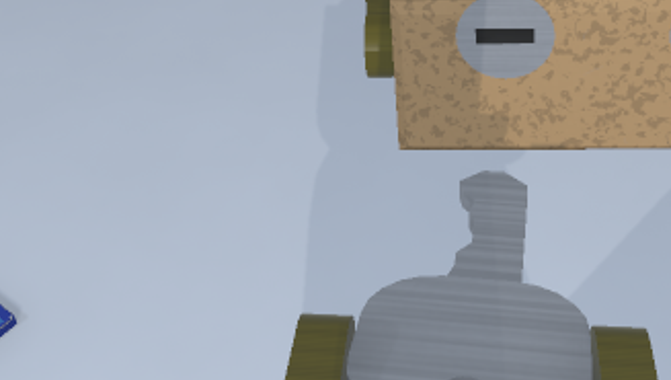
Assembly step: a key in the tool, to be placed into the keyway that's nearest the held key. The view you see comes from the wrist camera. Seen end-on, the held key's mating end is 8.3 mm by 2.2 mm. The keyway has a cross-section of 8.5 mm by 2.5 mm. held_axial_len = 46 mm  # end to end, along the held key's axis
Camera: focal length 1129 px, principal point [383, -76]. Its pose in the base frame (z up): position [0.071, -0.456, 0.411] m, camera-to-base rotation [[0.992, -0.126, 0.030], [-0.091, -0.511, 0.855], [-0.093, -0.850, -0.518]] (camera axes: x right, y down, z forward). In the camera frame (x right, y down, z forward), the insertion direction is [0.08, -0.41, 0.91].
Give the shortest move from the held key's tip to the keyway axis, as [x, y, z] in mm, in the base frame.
[2.0, 0.0, 2.6]
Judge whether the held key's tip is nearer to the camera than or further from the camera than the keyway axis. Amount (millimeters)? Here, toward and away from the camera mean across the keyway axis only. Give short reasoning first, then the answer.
Tip at [494, 179], keyway at [505, 36]
Gap along the axis ≈ 30.2 mm
Pushed straight in, it lands at [492, 52]
Its miss has a component of 15.9 px further from the camera
Scale that way ≈ 6.0 px/mm
Offset = 15.9 / 6.0 = 2.6 mm
Answer: 2.6 mm further
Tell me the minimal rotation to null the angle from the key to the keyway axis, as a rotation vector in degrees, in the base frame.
[9, -1, 4]
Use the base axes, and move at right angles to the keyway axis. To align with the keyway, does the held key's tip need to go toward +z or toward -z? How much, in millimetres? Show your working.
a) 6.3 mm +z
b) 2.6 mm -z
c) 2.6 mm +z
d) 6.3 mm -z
Move to the right ≈ 1.9 mm, along [0.99, -0.16, -0.02]
Move further from the camera ≈ -2.7 mm, along [-0.04, -0.13, -0.99]
z: 1.9 × -0.02 + -2.7 × -0.99 = 2.6 mm
Answer: c
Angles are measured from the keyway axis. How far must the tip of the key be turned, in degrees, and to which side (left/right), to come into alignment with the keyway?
4 degrees, left
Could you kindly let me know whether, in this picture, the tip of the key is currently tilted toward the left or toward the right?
The tip is tilted toward the right.
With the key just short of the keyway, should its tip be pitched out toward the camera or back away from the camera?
Out toward the camera
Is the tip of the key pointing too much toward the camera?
No
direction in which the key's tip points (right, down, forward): [0.15, -0.26, 0.95]
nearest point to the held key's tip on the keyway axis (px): [509, 161]
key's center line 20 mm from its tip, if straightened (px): [495, 296]
